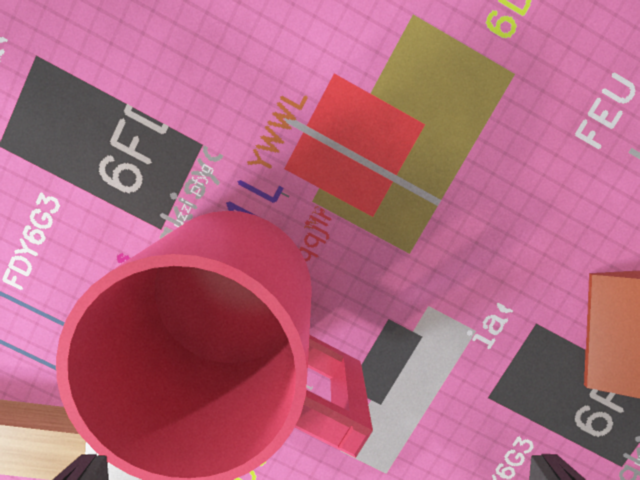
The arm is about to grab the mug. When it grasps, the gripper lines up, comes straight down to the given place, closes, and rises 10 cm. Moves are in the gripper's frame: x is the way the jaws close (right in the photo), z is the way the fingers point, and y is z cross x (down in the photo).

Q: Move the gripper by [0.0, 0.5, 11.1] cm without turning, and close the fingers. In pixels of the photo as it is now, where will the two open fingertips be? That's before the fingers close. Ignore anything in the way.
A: [223, 303] and [415, 303]

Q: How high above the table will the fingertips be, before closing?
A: 4.7 cm

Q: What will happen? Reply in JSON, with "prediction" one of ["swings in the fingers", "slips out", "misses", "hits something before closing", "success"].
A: {"prediction": "success"}
